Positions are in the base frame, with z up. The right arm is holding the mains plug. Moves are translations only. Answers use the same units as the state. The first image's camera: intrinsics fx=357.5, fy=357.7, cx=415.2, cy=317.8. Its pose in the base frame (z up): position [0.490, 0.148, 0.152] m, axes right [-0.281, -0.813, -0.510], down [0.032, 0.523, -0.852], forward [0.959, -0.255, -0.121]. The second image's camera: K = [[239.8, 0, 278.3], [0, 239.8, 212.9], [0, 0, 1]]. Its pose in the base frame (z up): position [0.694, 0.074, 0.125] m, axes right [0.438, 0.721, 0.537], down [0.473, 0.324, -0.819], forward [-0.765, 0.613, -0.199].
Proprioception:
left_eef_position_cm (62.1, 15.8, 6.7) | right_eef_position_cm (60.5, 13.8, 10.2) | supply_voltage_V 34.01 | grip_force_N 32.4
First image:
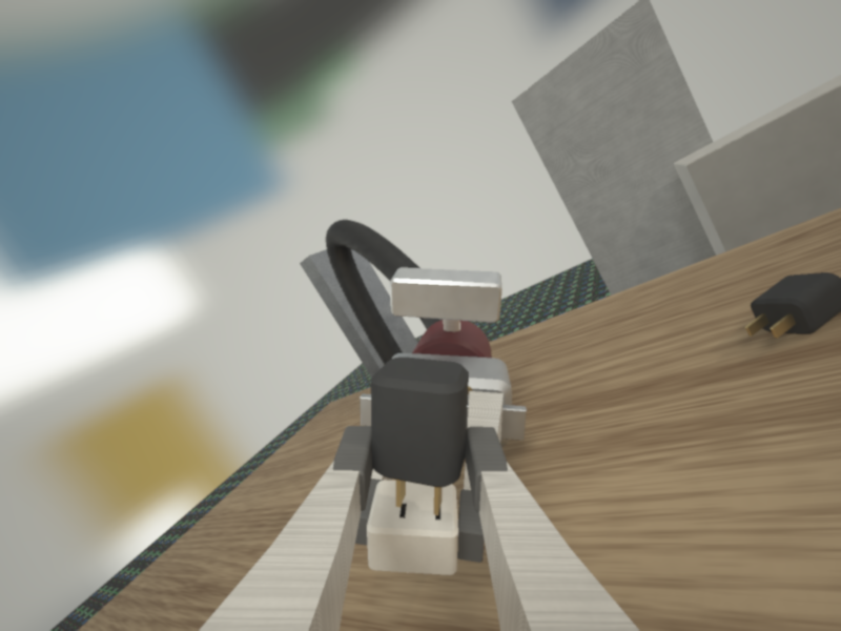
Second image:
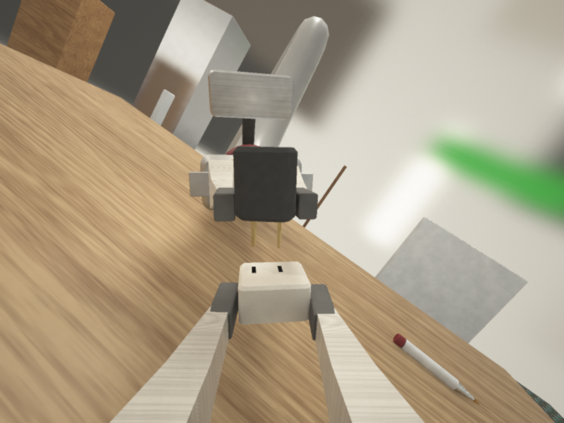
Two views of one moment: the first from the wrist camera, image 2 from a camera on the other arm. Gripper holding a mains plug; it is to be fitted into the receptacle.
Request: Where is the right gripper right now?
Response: (60.5, 13.8, 10.2)

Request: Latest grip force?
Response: 32.4 N

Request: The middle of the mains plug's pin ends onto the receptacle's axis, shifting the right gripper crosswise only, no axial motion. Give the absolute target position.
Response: (61.2, 13.5, 10.2)
